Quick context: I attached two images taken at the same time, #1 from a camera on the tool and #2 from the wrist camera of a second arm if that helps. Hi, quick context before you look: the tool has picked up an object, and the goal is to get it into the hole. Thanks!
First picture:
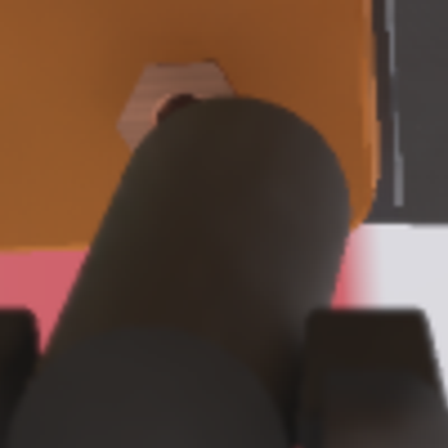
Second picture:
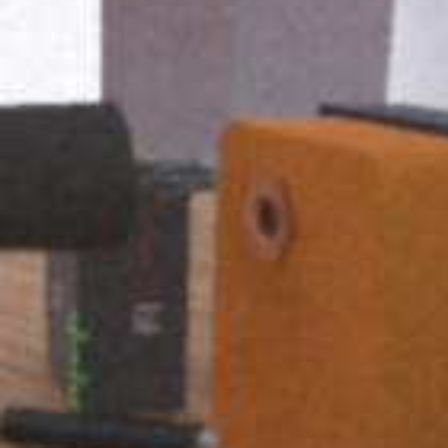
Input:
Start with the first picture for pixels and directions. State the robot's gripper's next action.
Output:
Tilt the object's tail end 3 deg left, pivoting on its tip. Move the object 7.6 mm left and 5.8 mm up in the image. Then push it straight in.
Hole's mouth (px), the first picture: x=184, y=123
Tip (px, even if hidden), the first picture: x=243, y=183
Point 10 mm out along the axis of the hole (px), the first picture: x=170, y=135
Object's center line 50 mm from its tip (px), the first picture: x=208, y=285
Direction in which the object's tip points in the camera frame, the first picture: [0.01, -0.11, 0.99]
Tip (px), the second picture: x=210, y=175
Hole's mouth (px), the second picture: x=264, y=218
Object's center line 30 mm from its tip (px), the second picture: x=29, y=178
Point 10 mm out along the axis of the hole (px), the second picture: x=210, y=221
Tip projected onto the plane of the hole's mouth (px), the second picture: x=244, y=174
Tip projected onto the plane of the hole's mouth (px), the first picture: x=250, y=174

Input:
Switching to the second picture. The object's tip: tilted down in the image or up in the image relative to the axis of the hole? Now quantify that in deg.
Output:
Down, 1 deg
